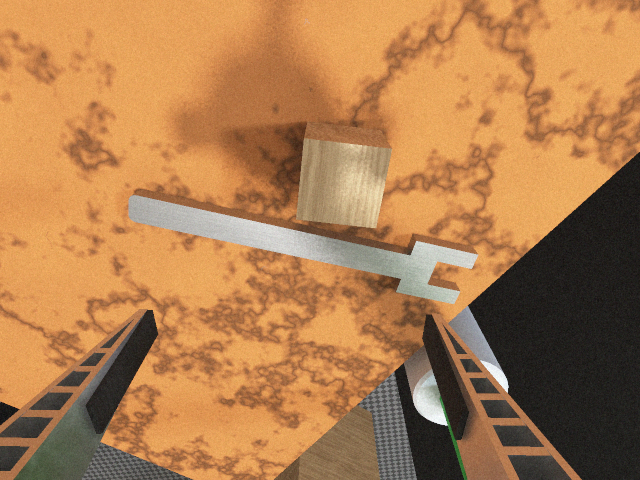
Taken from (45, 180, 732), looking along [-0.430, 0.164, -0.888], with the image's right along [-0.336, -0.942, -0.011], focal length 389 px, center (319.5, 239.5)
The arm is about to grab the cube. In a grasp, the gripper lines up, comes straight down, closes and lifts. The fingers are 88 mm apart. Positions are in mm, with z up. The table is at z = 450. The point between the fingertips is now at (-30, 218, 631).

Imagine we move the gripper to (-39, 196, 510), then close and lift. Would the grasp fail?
Yes.
